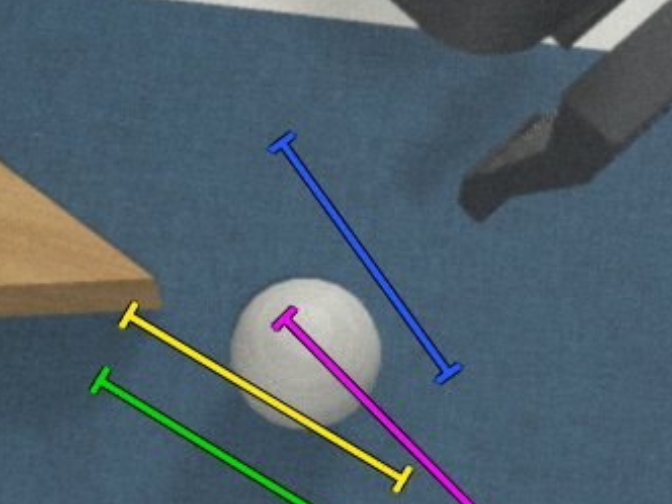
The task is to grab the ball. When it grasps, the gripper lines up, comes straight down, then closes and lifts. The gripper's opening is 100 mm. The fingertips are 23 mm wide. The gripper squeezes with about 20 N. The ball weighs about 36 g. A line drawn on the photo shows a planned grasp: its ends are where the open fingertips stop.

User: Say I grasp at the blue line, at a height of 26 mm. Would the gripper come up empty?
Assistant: Yes.
